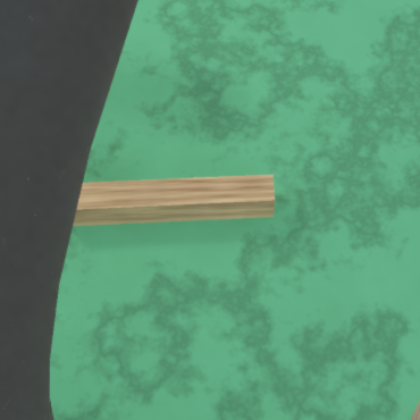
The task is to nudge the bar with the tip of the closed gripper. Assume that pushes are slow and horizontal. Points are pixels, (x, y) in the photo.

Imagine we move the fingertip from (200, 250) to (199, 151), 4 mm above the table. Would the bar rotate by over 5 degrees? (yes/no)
yes
